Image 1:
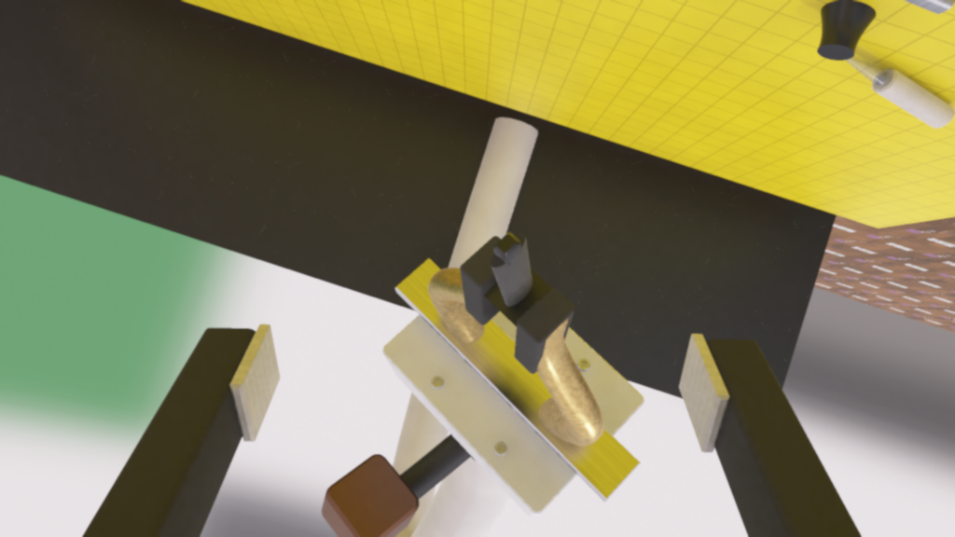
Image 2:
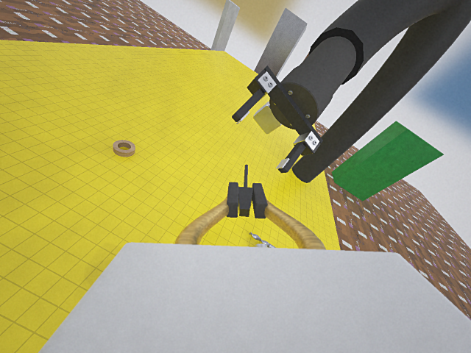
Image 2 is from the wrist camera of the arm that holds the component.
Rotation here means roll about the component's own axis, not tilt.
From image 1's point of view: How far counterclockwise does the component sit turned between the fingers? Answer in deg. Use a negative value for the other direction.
-0.3

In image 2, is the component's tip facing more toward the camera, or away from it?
away

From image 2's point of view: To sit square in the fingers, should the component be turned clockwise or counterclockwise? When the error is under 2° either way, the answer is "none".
none
